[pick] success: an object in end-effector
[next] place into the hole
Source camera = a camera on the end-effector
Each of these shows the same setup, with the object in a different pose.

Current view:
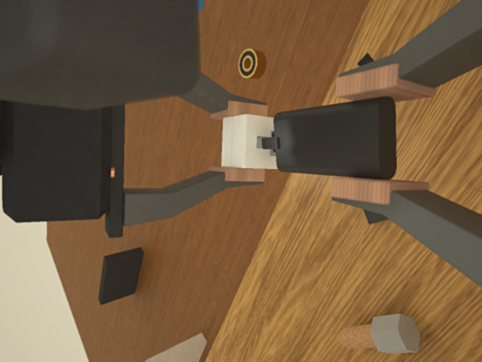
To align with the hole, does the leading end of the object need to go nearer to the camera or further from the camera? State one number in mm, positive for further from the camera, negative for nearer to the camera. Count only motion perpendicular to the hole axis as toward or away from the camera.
-0.2
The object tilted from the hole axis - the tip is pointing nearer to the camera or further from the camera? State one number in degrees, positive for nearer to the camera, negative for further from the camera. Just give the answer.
-1
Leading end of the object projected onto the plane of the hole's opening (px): (267, 142)
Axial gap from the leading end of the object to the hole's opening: 1.7 mm

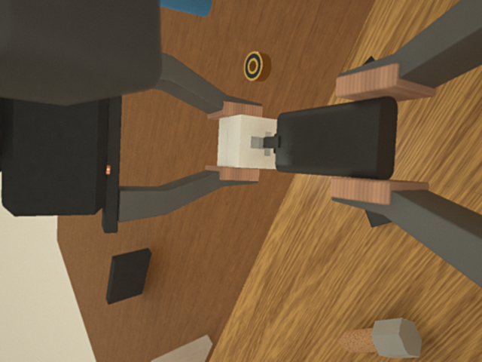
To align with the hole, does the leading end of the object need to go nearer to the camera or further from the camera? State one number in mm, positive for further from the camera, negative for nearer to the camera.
-1.9
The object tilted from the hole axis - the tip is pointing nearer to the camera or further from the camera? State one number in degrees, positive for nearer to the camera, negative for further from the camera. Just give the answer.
0
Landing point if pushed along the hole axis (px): (264, 143)
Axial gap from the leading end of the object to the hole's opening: 5.7 mm

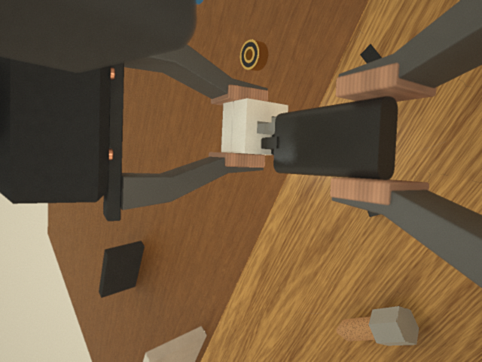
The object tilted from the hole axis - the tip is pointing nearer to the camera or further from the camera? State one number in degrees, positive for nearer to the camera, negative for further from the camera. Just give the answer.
0
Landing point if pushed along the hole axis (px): (267, 144)
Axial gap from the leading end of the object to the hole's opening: 0.6 mm

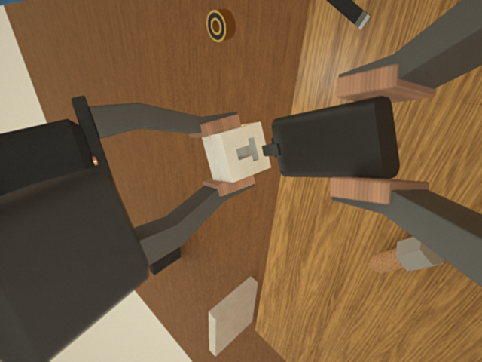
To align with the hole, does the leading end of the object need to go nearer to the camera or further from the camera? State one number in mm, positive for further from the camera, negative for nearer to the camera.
-4.4
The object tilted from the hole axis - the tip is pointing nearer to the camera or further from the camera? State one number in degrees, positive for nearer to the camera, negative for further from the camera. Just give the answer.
+1
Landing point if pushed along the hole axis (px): (253, 149)
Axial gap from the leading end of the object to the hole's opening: 14.5 mm

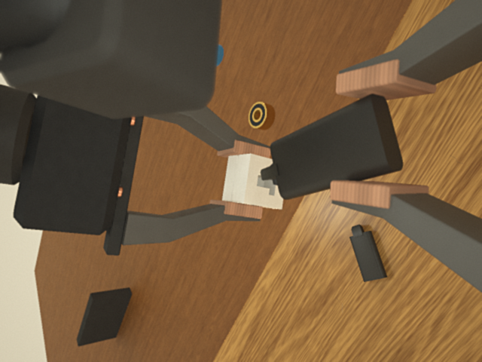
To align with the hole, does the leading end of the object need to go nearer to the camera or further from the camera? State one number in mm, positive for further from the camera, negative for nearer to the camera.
+8.1
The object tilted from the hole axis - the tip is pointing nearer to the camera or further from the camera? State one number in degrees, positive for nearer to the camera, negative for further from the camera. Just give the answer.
+2
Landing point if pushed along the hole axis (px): (255, 175)
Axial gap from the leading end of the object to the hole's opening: 11.3 mm

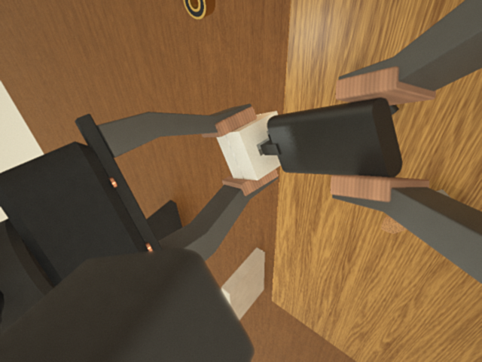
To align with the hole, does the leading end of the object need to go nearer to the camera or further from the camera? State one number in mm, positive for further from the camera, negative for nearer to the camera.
-0.2
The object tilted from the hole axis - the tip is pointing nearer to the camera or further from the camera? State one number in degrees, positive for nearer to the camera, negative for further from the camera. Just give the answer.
0
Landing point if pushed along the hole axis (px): (267, 145)
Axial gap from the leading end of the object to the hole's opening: 0.2 mm

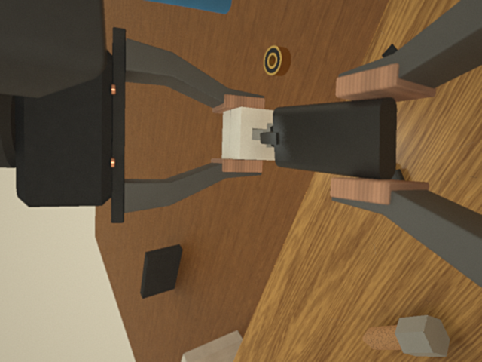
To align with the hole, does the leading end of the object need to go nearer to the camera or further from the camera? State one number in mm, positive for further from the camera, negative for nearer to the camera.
+1.6
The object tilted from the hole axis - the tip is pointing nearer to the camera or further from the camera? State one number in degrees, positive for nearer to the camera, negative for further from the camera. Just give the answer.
+7
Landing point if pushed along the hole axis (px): (260, 137)
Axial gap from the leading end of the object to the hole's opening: 7.0 mm

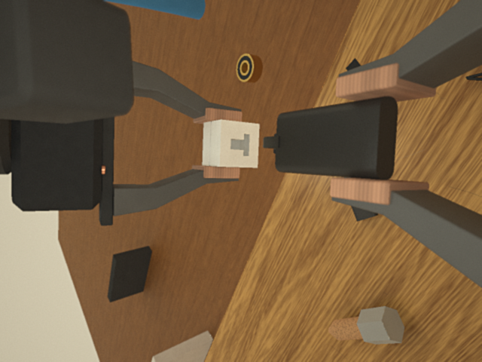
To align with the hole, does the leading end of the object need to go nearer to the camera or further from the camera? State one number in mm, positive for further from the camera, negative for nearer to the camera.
0.0
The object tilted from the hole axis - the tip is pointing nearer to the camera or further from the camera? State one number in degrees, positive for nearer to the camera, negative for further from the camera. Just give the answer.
0
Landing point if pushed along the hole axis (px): (240, 144)
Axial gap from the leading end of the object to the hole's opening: 29.3 mm
